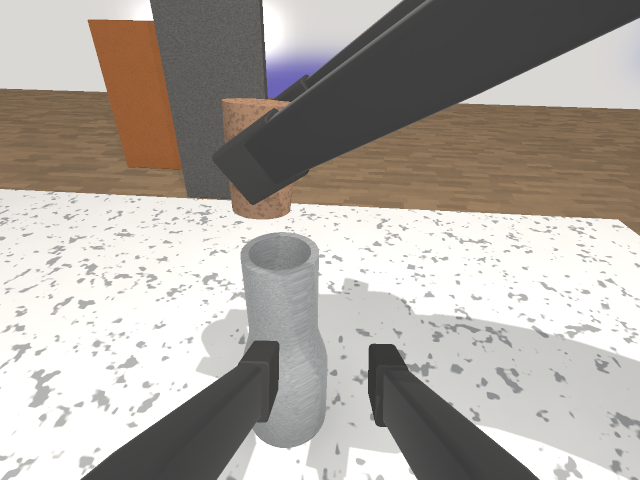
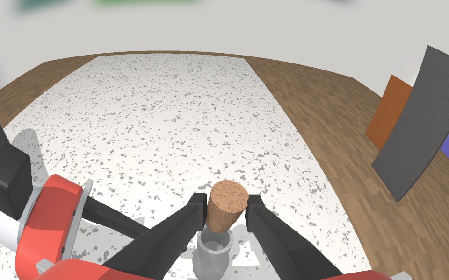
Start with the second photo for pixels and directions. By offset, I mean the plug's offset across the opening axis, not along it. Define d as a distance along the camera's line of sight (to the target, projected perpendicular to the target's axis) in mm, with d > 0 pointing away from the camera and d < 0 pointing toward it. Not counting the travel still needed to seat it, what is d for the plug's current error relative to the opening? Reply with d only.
7.1

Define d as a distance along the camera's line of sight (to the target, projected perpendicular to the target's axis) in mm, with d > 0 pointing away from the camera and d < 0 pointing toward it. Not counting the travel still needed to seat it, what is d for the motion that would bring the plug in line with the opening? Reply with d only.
-7.1

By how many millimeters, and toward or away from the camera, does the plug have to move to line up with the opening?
7.1 mm toward the camera.

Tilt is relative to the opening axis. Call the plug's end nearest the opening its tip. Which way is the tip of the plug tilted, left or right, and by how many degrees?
Left, 7 degrees

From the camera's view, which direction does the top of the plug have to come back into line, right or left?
Left
